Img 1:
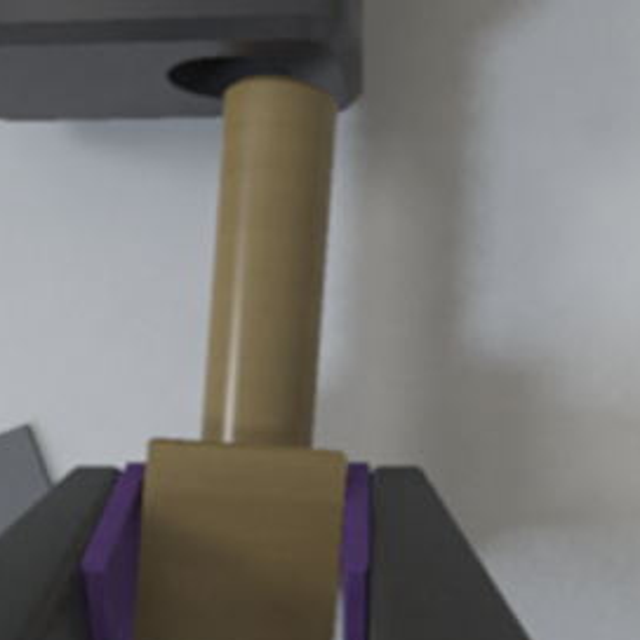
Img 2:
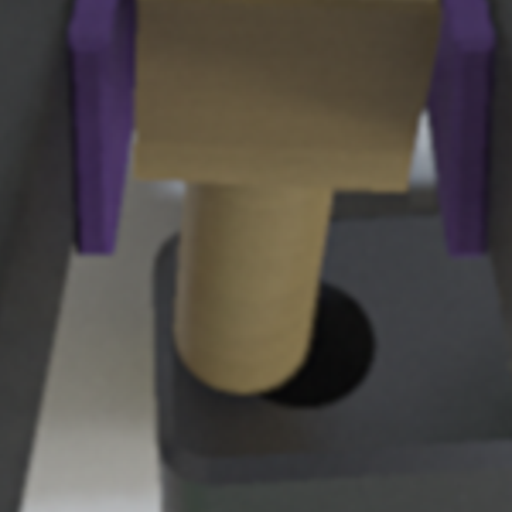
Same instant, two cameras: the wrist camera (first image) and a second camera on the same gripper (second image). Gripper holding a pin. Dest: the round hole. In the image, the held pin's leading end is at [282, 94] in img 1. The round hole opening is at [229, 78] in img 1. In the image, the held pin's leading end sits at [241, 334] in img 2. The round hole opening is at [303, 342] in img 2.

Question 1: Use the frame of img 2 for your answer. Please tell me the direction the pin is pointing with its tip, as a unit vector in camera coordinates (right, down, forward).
[-0.07, 0.71, 0.70]
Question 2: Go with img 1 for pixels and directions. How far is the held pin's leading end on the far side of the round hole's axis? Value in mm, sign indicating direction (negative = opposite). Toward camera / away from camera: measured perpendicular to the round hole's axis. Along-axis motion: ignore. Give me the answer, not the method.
-0.6
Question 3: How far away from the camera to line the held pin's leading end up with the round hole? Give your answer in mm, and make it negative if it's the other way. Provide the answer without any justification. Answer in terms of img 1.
0.6
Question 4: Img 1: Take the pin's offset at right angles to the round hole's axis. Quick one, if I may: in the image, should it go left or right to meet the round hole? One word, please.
left
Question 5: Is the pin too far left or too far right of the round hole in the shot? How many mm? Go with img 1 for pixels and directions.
Right, 5.0 mm
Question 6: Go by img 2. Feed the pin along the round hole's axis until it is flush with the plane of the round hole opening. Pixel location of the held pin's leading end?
[241, 344]
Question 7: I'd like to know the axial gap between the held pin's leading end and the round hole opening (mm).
1.6 mm
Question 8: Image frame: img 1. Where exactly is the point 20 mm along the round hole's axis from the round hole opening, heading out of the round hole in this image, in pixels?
[229, 289]
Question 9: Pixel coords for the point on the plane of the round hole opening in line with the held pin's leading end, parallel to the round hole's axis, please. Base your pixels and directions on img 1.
[282, 78]
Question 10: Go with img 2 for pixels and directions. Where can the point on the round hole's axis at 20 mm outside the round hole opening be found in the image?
[306, 200]
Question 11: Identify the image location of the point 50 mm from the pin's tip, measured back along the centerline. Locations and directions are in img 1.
[244, 618]
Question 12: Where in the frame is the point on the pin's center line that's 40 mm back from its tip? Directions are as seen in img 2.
[276, 24]
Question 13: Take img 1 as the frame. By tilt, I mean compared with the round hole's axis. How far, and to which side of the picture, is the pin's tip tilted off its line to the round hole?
4° to the right
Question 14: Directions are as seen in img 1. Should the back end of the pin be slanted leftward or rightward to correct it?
It should be slanted rightward.
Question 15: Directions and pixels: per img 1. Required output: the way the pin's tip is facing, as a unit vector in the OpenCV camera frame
[0.07, -1.00, -0.01]
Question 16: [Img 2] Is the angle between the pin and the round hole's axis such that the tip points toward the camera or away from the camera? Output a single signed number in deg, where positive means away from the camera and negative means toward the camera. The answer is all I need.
1
